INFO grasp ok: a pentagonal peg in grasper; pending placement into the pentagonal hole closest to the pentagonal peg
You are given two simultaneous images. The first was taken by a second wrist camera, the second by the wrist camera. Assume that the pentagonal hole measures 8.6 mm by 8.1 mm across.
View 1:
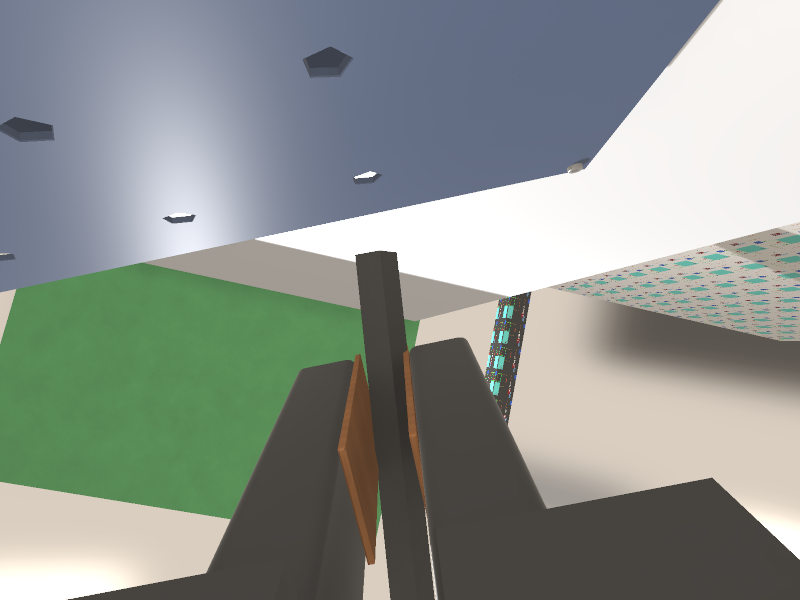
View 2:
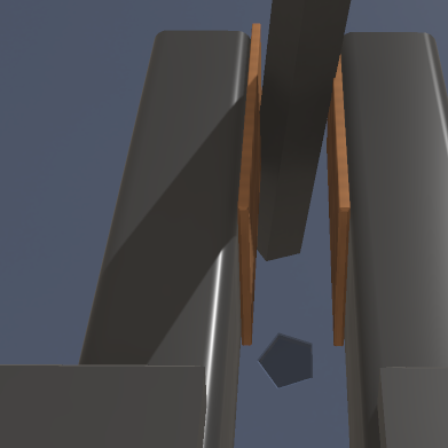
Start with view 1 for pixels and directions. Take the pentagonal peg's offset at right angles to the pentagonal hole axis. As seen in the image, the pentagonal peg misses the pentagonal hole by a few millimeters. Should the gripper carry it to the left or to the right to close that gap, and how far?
To the left, 1.8 mm

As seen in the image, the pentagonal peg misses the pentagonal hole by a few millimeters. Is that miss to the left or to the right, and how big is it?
To the right, 1.8 mm

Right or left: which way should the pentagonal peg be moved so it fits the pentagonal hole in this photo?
left

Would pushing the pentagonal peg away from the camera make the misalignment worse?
Yes

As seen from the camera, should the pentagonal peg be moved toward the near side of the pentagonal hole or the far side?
near

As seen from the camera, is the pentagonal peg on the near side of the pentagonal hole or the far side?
far

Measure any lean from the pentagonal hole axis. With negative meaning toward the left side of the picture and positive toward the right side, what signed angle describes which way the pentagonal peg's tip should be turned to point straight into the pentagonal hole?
-5°

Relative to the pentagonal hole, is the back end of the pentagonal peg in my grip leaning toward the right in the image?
No

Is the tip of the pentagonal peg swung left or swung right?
It's swung right.

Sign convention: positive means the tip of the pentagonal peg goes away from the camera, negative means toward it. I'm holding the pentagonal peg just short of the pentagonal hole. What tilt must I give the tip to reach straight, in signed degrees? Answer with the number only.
3

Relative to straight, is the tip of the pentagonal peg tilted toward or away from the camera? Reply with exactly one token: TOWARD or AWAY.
TOWARD

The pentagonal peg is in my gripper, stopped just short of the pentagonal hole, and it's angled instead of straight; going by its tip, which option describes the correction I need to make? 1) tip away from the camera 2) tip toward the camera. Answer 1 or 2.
1
